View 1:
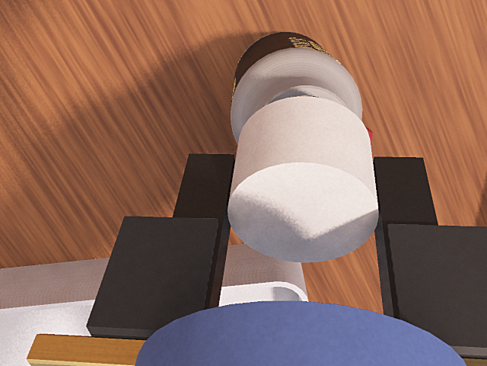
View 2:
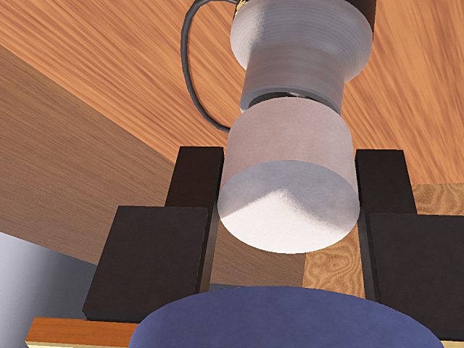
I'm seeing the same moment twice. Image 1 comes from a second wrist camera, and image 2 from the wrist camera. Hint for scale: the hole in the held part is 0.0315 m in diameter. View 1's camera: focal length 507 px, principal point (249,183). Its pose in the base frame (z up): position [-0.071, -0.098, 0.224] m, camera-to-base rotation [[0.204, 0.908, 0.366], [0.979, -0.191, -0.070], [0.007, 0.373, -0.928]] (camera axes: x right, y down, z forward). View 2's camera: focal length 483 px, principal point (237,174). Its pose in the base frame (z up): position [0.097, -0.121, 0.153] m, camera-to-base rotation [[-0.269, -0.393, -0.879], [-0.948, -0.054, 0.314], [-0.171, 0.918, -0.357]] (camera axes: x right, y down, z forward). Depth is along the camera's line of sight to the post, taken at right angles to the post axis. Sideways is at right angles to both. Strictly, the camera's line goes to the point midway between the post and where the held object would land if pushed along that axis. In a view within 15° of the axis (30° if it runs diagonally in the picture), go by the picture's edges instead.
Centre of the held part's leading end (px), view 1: (303,150)
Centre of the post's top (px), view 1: (304,137)
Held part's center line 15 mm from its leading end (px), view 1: (302,189)
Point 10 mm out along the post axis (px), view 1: (308,148)
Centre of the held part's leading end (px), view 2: (288,147)
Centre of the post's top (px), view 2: (289,114)
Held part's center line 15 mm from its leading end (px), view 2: (288,184)
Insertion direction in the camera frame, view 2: [0.17, -0.92, 0.36]
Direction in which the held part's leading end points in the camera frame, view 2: [0.09, -0.71, 0.70]
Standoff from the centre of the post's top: 11 mm
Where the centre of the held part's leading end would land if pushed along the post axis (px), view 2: (293,114)
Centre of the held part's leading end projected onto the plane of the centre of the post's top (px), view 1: (299,138)
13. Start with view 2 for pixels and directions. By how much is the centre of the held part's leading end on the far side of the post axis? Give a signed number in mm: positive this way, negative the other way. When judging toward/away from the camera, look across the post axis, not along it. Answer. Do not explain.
0
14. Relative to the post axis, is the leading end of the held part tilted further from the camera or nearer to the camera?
Further
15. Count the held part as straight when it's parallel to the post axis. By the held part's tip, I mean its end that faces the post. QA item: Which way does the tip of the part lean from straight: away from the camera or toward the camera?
The tip leans 23° away from the camera.
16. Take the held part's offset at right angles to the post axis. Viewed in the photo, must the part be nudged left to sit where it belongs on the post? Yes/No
Yes
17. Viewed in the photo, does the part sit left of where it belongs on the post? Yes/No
No
